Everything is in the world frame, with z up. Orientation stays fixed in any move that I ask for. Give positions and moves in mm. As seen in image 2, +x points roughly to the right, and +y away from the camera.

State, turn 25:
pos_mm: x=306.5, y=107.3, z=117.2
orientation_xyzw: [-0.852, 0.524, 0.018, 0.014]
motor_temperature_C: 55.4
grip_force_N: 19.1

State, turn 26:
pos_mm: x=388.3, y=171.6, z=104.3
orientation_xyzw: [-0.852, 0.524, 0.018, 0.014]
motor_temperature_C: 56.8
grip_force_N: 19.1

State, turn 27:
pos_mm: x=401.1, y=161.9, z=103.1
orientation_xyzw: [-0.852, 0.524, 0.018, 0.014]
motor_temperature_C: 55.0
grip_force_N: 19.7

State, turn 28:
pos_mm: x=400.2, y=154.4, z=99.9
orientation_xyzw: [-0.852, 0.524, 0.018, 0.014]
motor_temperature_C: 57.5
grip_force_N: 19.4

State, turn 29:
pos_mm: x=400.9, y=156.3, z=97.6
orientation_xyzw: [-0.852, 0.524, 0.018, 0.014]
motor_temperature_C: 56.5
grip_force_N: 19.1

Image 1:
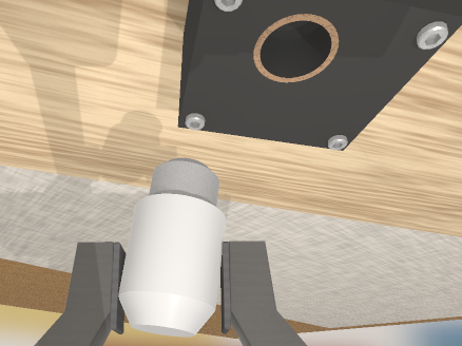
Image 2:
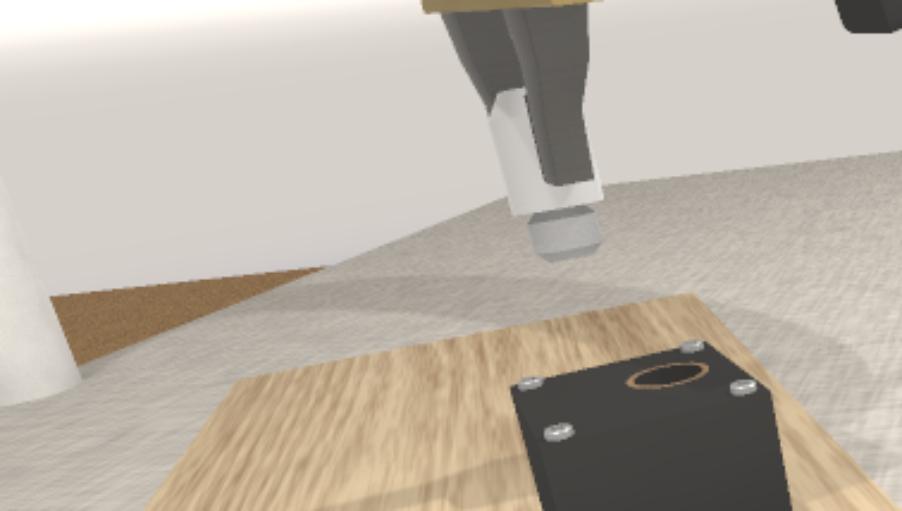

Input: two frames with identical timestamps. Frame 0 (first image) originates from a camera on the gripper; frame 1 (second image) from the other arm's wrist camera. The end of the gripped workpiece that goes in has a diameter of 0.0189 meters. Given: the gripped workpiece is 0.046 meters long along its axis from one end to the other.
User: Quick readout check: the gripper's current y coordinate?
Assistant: 156.3
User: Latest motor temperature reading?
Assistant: 56.5 C
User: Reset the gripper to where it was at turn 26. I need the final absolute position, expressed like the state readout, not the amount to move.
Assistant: x=388.3, y=171.6, z=104.3
